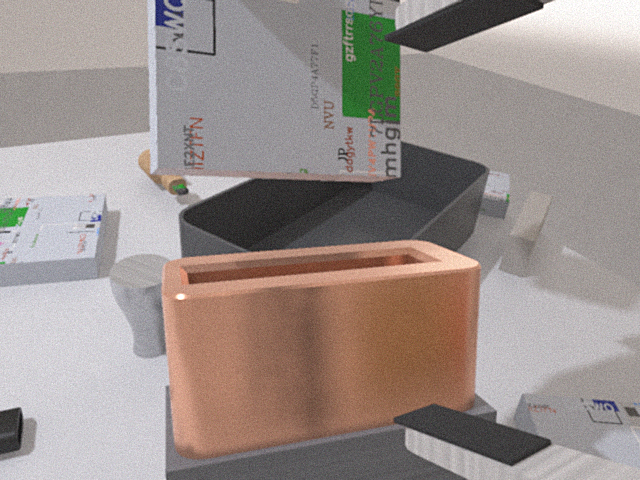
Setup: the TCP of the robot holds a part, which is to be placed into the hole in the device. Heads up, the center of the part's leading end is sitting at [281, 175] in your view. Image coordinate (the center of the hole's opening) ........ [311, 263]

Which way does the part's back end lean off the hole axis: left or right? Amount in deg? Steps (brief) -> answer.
Leading end at [281, 175]
30 mm back along its center line: [280, 74]
If it were straight, that would be at [277, 70]
The difference has a component of 1.9 px right
At about 3.44 px/mm, that's 1.9 / 3.44 = 0.6 mm
Its back end leans asin(0.6 / 30) = 1° that way, so its leading end points left
So: 1 deg right

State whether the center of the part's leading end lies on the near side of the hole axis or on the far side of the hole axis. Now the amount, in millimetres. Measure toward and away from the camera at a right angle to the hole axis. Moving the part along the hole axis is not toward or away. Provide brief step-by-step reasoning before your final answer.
Leading end at [281, 175], hole at [311, 263]
Gap along the axis ≈ 26.6 mm
Pushed straight in, it lands at [283, 262]
Its miss has a component of 1.9 px to the far side
Scale that way ≈ 0.78 px/mm
Offset = 1.9 / 0.78 = 2.4 mm
So: 2.4 mm to the far side

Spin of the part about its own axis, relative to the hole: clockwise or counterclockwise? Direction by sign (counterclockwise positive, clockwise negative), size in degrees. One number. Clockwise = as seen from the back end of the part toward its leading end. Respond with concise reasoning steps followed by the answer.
Across its leading end, its midline runs from [153, 171] to [386, 179]
Matched to the hole, that would run from [153, 173] to [393, 178]
So it's rolled about 8° counterclockwise
So: 8

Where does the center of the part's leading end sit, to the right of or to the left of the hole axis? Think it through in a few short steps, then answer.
Leading end at [281, 175], hole at [311, 263]
Gap along the axis ≈ 26.6 mm
Pushed straight in, it lands at [283, 262]
Its miss has a component of 27.5 px left
Scale that way ≈ 3.26 px/mm
Offset = 27.5 / 3.26 = 8.4 mm
So: left

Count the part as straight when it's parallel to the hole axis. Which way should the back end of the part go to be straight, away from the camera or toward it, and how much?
Toward the camera, 10 degrees.

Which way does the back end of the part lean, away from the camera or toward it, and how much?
Away from the camera, 10 degrees.

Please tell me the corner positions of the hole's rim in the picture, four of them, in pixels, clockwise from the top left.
[186, 266], [408, 248], [434, 260], [188, 282]

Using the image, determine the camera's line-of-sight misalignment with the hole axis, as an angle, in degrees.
76

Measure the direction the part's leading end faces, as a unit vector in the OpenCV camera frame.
[0.01, 1.00, 0.03]
